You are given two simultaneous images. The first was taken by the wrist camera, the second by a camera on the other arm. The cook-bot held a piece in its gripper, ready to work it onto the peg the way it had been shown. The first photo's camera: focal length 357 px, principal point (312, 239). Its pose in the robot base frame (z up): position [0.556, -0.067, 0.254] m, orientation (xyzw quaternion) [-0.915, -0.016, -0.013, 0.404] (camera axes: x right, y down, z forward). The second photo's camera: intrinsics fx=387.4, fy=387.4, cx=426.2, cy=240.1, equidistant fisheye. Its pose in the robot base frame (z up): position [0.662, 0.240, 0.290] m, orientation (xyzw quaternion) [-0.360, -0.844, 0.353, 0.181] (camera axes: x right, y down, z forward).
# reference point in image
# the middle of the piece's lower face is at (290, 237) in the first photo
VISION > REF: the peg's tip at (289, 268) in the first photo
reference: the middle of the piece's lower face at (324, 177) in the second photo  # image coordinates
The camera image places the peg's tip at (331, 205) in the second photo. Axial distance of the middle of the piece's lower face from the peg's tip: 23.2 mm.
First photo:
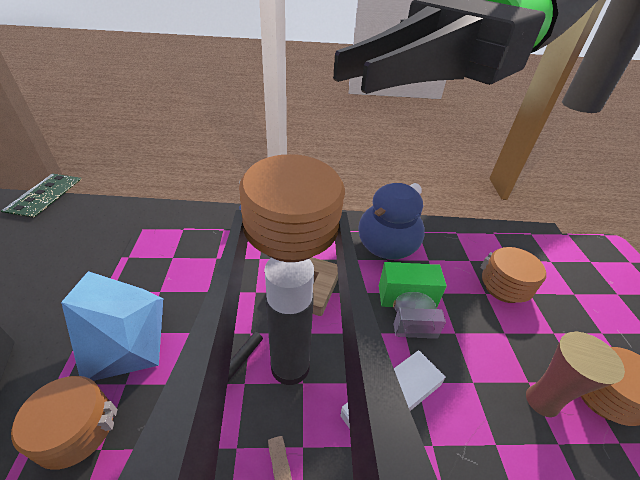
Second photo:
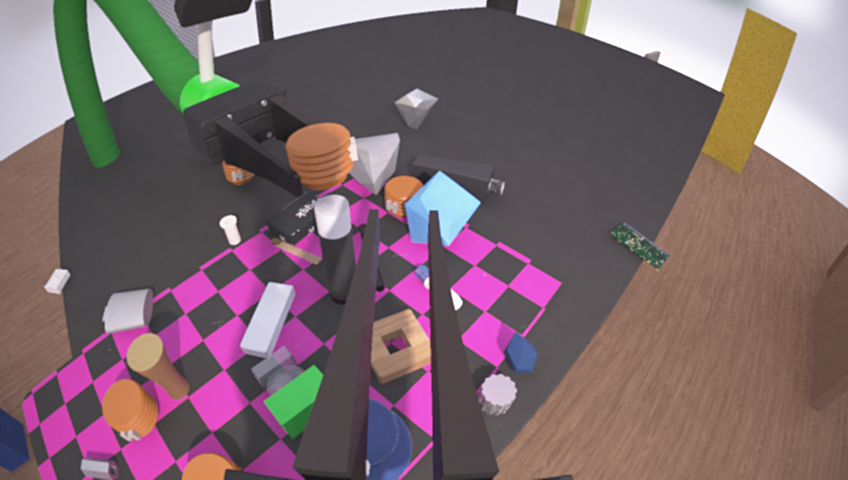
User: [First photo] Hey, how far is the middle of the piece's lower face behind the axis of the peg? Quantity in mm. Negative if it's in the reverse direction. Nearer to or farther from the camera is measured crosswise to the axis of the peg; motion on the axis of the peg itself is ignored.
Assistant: -2.2
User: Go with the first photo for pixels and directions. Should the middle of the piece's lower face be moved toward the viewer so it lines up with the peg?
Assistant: no
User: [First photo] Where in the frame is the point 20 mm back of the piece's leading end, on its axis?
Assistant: (292, 203)
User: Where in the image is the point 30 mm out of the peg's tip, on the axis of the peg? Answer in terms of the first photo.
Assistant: (288, 222)
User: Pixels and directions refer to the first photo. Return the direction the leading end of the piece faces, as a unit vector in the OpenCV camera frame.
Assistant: [-0.07, 0.69, 0.72]
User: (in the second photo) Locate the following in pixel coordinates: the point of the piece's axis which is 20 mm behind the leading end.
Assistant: (319, 151)
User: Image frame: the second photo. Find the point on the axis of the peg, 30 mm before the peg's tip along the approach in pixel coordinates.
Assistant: (326, 169)
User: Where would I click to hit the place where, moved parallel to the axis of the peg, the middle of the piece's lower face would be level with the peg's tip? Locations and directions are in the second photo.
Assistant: (328, 204)
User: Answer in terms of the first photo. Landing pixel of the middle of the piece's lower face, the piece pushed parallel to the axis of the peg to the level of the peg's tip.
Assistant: (290, 272)
